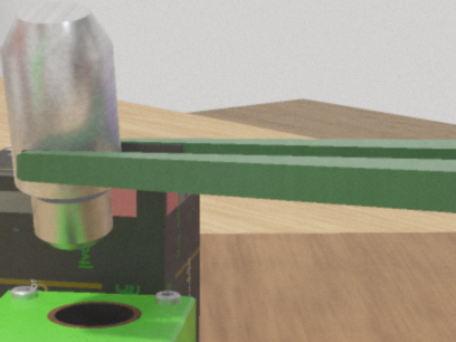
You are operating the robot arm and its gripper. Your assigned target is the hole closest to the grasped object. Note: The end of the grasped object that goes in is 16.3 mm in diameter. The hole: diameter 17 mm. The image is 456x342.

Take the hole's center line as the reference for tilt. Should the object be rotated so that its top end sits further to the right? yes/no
yes
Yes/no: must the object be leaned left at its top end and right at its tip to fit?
no
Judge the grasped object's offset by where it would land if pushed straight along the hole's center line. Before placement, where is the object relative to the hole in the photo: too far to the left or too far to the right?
It's too far to the left.
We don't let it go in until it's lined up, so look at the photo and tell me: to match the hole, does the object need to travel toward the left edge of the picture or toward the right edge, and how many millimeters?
Toward the right edge, 4 mm
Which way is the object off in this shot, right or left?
It's off to the left.
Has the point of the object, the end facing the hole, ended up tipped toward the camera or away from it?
Away from it
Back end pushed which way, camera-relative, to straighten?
Away from the camera.
